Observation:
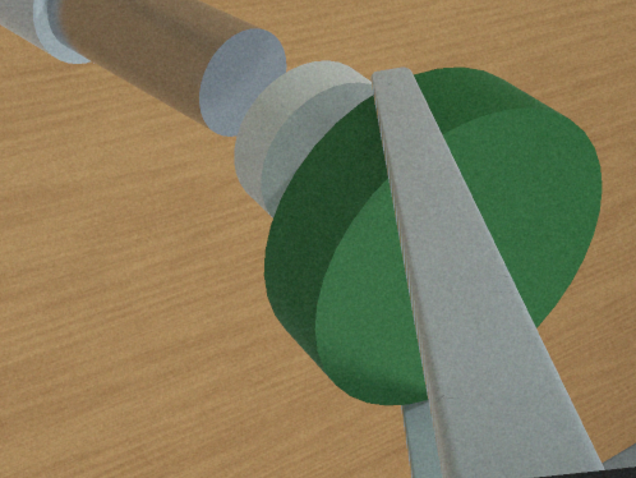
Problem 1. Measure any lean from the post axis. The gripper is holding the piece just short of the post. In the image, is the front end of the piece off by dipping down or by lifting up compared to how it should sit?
up
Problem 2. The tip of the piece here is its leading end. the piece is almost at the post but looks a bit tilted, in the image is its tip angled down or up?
its tip is angled up.
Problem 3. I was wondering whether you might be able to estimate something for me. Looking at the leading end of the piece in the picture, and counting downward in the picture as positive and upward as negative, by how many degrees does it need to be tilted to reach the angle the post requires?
+8°
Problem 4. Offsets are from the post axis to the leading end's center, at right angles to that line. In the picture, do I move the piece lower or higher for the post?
Move it higher in the picture.
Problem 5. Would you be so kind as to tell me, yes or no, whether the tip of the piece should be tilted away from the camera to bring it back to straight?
No
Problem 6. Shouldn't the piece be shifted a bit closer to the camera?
No
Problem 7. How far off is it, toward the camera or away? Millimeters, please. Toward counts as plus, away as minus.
+3.7 mm
